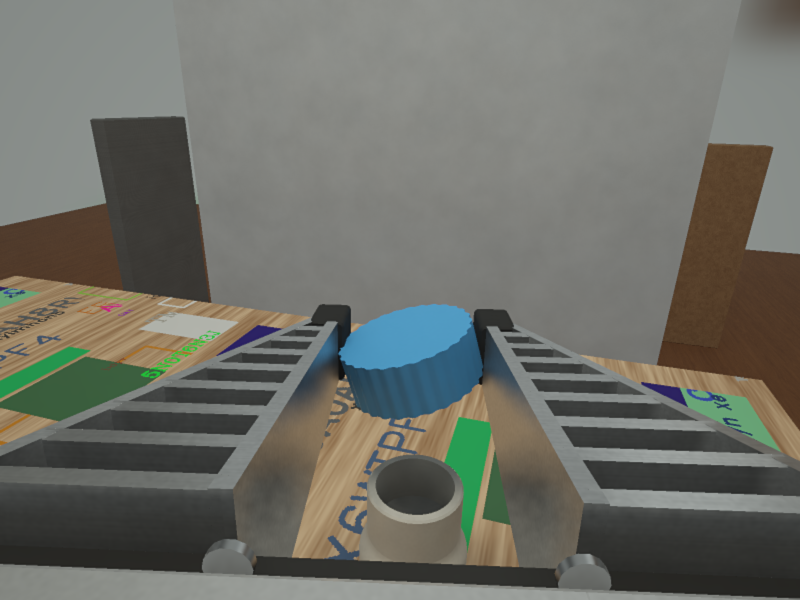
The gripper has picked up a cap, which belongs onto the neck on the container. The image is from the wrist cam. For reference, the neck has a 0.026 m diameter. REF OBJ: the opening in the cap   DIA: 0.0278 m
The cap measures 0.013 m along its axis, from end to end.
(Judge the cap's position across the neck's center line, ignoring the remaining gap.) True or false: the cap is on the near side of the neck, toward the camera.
False

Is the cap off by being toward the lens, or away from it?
Away from the lens, 4.5 mm.

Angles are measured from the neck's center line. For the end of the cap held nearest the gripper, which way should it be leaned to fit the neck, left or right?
right
